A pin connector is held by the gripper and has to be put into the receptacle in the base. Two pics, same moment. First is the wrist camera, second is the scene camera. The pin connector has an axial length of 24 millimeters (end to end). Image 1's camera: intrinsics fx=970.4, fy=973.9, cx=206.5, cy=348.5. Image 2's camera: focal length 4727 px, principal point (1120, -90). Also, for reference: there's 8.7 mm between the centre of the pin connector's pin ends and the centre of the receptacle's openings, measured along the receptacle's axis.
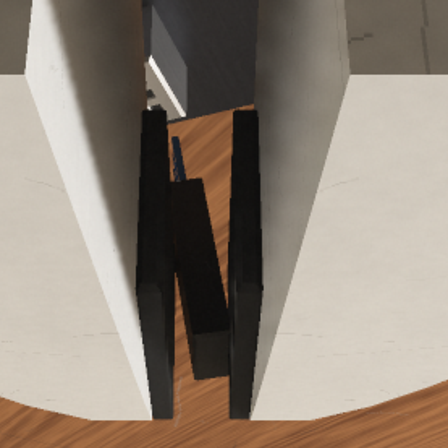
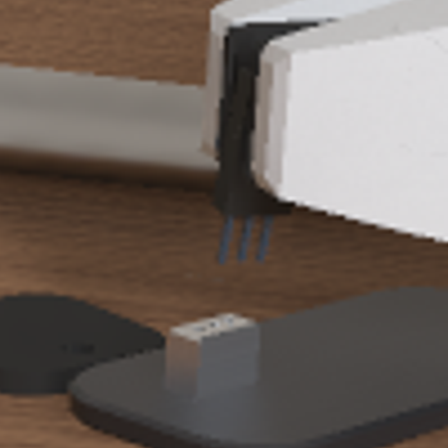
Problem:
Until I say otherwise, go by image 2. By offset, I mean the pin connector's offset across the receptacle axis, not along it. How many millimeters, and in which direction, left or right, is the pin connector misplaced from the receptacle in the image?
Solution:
2.3 mm, right

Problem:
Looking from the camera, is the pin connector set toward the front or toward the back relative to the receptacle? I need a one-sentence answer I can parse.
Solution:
It is set toward the front.

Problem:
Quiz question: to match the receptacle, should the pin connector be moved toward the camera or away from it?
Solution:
Away from it

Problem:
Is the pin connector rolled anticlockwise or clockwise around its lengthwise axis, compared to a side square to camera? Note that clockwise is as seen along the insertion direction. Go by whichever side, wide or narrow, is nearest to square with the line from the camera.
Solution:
anticlockwise

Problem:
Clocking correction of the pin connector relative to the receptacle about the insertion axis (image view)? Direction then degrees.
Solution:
CCW 20 deg

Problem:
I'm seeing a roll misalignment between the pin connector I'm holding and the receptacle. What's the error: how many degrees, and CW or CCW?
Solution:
20° CW

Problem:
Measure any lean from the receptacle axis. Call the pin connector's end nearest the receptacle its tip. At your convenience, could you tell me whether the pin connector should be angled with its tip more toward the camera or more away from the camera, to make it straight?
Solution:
Toward

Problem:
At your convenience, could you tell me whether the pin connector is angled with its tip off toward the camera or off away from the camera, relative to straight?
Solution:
Away

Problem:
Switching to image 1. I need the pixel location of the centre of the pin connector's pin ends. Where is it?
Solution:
(175, 155)

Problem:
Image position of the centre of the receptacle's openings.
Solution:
(147, 95)

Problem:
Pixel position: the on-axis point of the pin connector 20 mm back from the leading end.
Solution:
(205, 319)

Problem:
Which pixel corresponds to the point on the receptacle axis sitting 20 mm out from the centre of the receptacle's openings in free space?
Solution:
(142, 252)

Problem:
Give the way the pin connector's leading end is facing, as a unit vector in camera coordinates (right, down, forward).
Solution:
[-0.16, -0.87, 0.48]

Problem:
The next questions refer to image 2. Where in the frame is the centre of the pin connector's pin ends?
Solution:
(240, 261)

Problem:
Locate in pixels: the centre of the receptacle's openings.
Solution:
(214, 325)

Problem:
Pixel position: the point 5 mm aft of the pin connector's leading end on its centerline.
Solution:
(248, 222)

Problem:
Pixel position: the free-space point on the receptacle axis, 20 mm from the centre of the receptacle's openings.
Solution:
(227, 161)

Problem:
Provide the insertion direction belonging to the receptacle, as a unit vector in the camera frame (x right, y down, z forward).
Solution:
[-0.11, 0.97, 0.20]

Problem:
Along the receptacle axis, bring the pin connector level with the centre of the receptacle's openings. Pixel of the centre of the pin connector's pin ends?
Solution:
(234, 333)

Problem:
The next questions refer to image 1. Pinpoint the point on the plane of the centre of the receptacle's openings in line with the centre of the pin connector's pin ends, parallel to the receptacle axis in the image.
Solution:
(176, 89)
